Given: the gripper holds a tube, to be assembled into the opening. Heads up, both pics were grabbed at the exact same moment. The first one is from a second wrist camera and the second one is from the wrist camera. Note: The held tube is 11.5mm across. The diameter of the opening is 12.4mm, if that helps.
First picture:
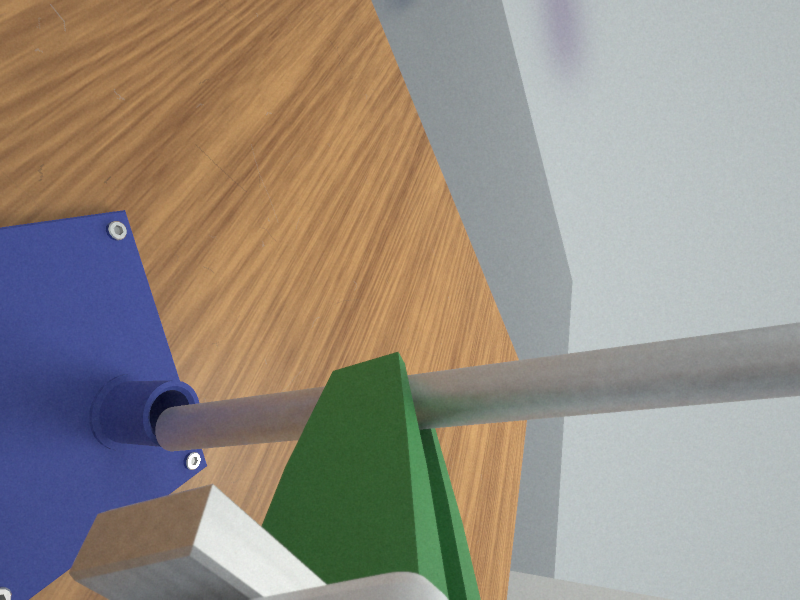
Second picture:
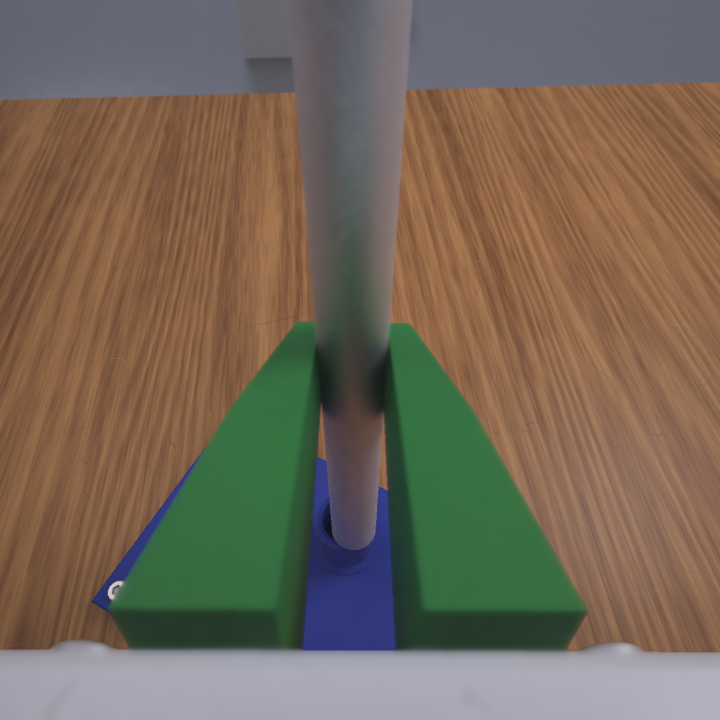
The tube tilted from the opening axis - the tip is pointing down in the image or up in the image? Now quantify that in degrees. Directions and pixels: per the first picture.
7° down
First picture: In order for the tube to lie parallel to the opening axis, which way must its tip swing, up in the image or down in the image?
Up
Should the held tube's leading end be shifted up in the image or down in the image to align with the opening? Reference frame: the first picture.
Up
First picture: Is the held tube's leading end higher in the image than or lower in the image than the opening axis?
Lower
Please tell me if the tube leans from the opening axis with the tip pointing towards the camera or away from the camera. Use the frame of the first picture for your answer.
Towards
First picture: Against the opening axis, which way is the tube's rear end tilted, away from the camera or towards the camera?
Away
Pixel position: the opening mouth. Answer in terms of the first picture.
[173, 413]
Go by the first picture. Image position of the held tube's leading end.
[173, 428]
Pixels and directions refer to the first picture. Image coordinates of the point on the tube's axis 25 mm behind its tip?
[248, 420]
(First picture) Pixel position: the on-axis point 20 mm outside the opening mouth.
[226, 415]
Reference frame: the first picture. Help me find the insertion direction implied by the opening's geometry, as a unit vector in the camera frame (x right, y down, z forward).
[-0.88, 0.08, 0.47]
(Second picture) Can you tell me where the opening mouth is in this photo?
[345, 517]
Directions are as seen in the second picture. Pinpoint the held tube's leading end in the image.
[353, 528]
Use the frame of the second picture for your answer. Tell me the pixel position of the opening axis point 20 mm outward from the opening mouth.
[344, 491]
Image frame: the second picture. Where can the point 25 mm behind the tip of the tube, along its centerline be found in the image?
[353, 481]
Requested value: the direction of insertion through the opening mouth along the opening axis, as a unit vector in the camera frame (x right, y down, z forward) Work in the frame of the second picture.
[-0.02, 0.57, 0.82]
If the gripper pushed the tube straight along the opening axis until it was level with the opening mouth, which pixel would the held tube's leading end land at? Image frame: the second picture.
[353, 529]
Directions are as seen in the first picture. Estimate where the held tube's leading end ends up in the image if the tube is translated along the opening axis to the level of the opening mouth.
[171, 428]
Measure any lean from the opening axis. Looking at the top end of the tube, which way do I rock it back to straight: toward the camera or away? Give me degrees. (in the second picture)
Toward the camera, 8°
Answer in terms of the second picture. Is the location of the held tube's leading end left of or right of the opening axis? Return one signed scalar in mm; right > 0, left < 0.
+2
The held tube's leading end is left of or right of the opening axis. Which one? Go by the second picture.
Right
